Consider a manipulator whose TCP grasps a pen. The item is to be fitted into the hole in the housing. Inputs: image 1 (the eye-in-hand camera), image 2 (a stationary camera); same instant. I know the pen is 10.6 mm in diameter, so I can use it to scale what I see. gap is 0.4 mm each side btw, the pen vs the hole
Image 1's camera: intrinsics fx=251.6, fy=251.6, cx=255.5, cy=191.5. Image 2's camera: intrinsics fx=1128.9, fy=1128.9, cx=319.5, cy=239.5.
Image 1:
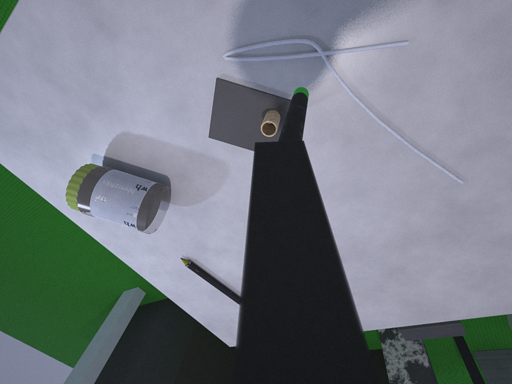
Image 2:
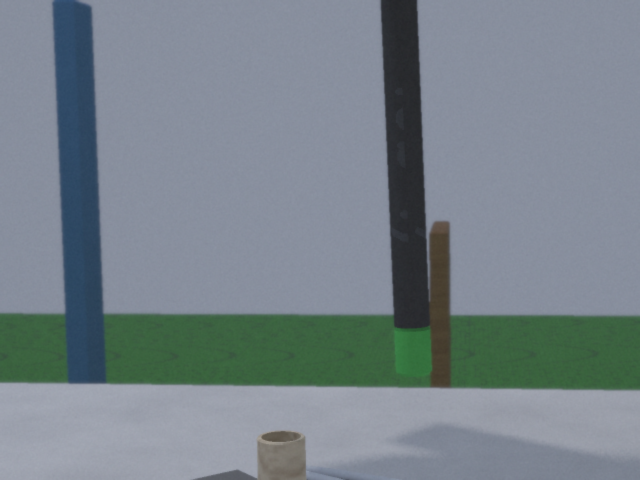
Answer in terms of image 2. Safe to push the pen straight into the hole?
Not yet. Move the pen 39.0 mm left and 10.1 mm to the near side. Then slide it straight in.
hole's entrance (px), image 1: (268, 129)
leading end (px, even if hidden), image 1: (301, 94)
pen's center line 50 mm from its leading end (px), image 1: (295, 120)
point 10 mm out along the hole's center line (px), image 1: (267, 133)
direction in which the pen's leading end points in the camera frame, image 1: [0.21, -0.58, 0.79]
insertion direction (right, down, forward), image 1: [0.17, -0.58, 0.79]
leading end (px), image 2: (414, 374)
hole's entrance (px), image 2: (281, 436)
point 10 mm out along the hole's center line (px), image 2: (280, 402)
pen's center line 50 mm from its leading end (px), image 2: (407, 204)
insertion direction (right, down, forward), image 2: [0.02, 0.99, 0.10]
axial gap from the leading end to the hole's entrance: 15.5 mm
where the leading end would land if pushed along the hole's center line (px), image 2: (414, 425)
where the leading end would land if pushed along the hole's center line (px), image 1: (301, 88)
